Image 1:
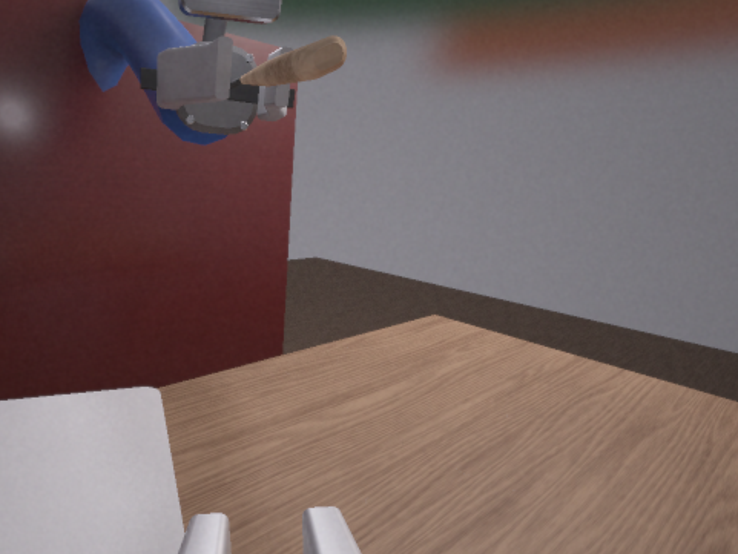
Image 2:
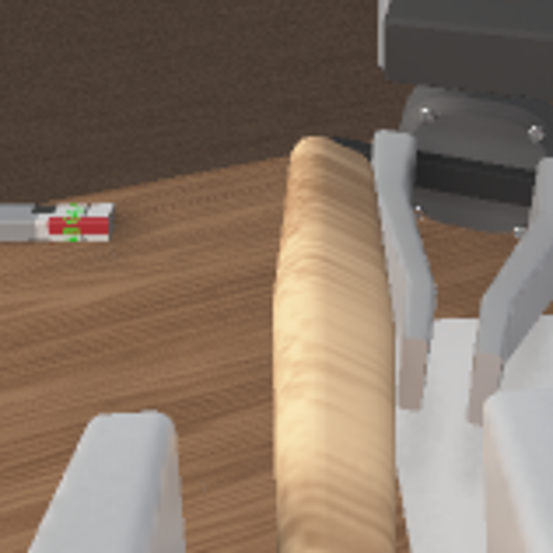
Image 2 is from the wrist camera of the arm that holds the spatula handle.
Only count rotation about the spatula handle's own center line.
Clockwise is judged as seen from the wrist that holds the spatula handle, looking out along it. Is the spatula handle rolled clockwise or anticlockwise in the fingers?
Clockwise
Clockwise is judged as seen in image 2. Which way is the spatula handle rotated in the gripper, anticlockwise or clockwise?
Clockwise
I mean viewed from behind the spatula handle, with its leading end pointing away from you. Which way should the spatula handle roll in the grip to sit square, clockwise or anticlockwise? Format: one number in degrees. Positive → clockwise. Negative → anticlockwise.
-29
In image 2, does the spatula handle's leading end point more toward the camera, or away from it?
Away
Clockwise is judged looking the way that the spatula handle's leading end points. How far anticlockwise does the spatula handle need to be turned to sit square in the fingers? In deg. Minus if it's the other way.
29
